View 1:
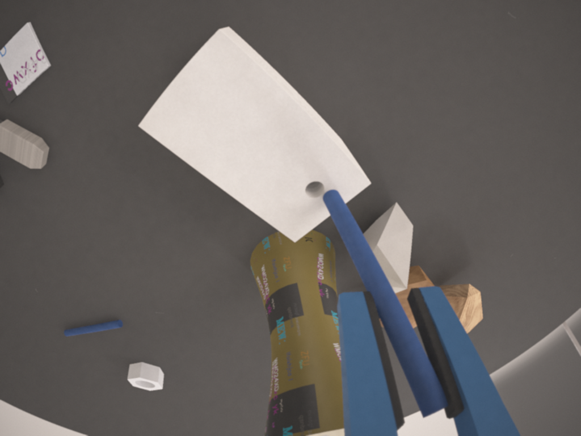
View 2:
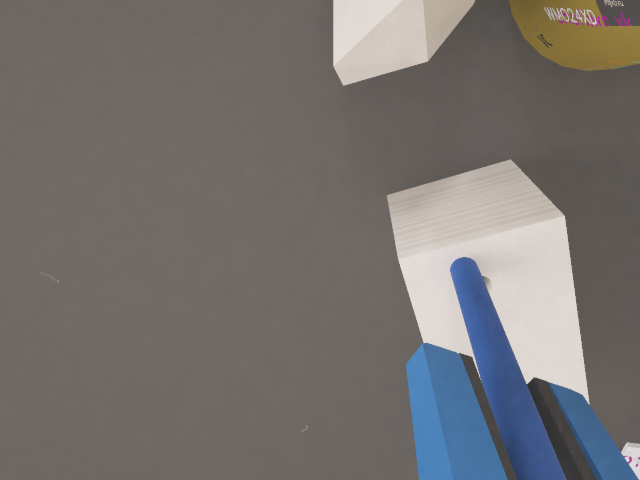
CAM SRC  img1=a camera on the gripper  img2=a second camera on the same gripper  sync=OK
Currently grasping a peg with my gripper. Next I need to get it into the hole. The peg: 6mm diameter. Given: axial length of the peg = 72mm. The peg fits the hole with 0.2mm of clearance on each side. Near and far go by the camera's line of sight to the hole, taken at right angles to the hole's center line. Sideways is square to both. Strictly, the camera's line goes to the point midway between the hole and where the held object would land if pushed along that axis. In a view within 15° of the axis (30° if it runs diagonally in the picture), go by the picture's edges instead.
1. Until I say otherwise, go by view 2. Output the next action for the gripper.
Swing the peg's rear end 5.6° away from the camera, pivoting on its tip. Shift the peg 1.3 mm right and 6.2 mm away from the camera. Then push it straight in.
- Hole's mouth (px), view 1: (314, 189)
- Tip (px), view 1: (331, 196)
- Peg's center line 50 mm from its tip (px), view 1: (398, 327)
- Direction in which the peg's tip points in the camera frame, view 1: [-0.22, -0.64, 0.74]
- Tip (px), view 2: (463, 269)
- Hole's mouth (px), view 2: (478, 288)
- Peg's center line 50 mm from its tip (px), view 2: (524, 442)
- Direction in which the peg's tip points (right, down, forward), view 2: [0.12, -0.38, 0.92]
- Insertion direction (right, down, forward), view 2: [0.05, -0.45, 0.89]
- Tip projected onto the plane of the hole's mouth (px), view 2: (463, 268)
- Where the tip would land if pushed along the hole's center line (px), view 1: (330, 196)
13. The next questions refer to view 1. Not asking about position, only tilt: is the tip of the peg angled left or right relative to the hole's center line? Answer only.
Left
